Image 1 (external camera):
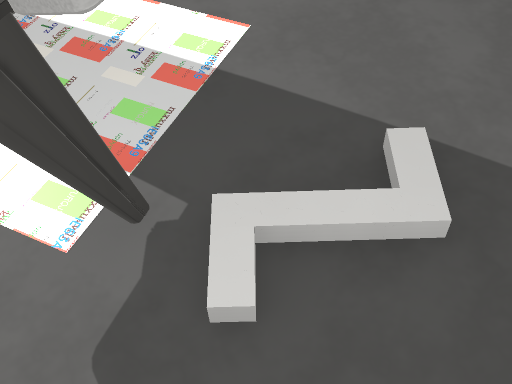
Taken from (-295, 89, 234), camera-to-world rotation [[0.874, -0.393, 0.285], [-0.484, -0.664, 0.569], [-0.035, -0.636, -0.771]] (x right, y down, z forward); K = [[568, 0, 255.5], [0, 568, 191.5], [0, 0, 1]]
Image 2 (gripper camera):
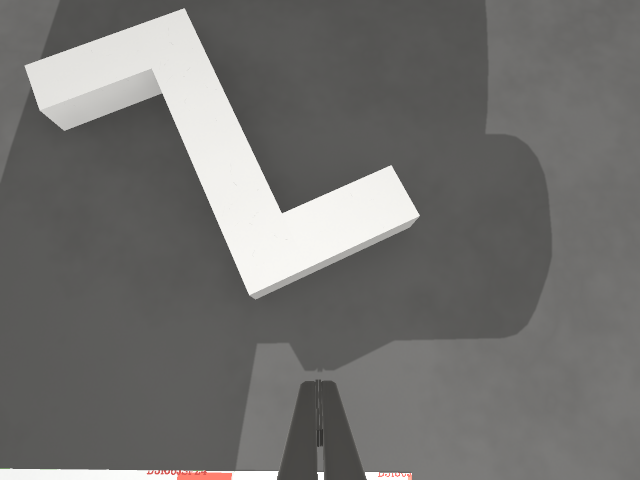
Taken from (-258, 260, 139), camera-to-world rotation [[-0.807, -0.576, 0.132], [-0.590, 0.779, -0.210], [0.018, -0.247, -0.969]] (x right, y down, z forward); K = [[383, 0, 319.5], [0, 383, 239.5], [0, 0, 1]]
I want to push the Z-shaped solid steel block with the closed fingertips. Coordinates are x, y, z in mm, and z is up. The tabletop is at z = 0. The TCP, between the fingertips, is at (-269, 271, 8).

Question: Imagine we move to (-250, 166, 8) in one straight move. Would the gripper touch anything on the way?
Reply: Yes
